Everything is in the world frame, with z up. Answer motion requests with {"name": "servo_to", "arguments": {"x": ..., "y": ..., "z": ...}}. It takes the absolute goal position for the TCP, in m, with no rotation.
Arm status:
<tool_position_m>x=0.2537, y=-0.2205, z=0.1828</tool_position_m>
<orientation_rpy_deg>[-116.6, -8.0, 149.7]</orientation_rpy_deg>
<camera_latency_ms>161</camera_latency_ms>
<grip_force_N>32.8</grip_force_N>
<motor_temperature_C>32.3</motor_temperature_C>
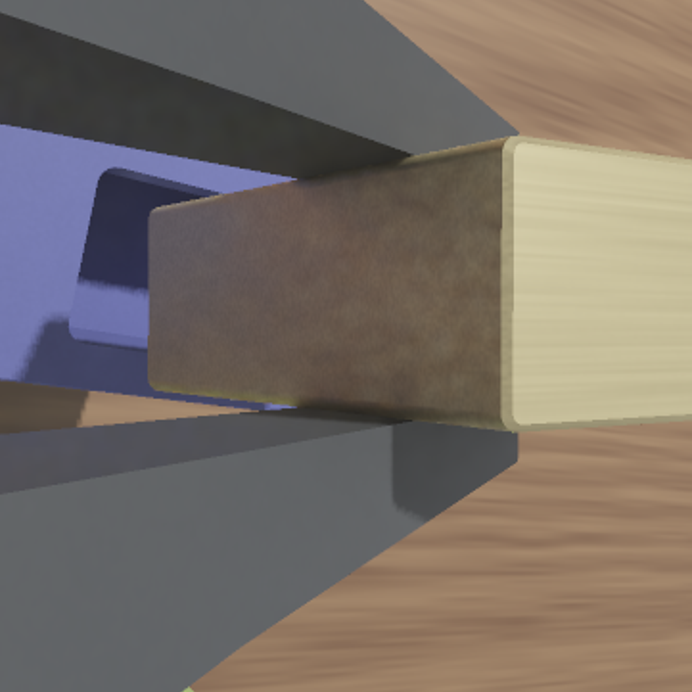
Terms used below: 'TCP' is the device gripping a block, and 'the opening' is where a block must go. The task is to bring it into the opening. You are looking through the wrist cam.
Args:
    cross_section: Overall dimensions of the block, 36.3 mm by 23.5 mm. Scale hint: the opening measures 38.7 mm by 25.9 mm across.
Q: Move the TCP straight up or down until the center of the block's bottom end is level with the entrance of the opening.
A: {"name": "servo_to", "arguments": {"x": 0.2537, "y": -0.2205, "z": 0.1587}}
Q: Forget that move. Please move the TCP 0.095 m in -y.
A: {"name": "servo_to", "arguments": {"x": 0.2537, "y": -0.3155, "z": 0.1828}}
